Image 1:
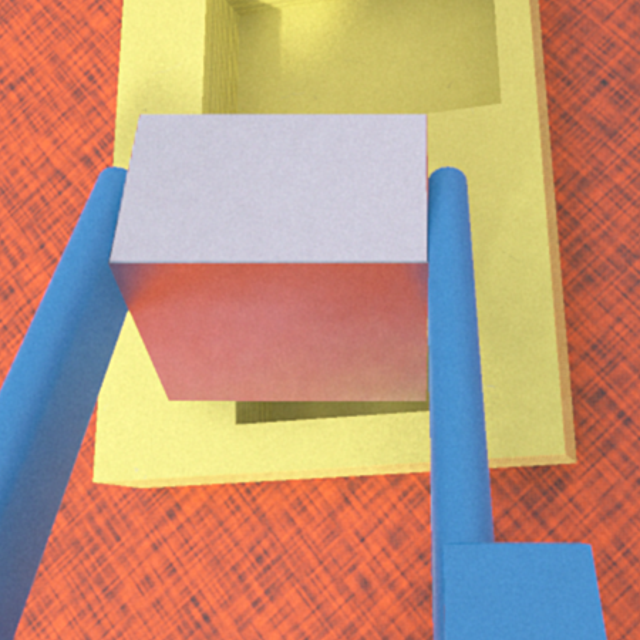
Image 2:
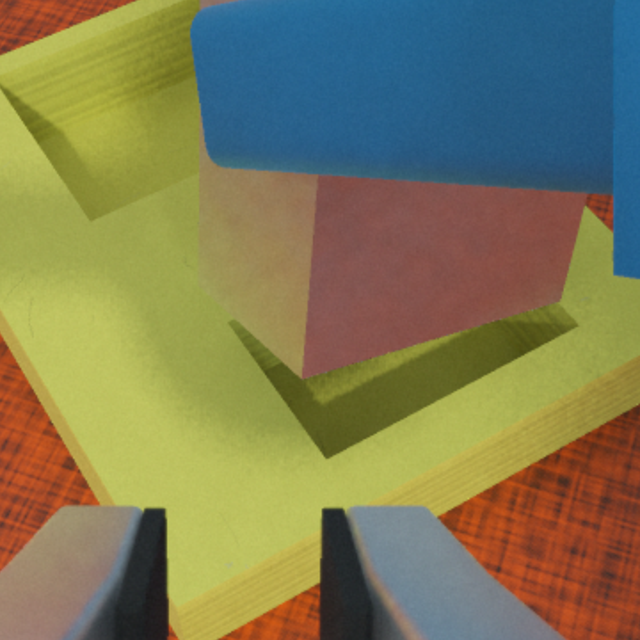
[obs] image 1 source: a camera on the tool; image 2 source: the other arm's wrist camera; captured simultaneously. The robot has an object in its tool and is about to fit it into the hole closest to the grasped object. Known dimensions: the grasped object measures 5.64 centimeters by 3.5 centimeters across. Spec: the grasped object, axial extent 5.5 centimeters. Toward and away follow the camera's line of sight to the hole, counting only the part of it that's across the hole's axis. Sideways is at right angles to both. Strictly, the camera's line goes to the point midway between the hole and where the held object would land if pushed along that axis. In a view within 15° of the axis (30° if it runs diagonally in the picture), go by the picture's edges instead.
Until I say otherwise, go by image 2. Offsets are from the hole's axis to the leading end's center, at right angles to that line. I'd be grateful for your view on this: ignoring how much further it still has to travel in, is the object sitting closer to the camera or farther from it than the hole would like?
closer
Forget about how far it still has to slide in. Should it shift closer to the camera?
No
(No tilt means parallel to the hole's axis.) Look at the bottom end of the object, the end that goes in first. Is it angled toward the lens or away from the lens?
toward
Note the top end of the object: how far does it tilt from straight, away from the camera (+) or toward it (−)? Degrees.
23°
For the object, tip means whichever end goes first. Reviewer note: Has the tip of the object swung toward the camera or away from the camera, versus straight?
The tip has swung 23° toward the camera.
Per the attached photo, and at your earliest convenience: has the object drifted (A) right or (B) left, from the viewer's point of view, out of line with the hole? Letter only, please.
B
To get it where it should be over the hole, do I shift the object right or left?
right
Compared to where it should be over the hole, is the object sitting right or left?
left
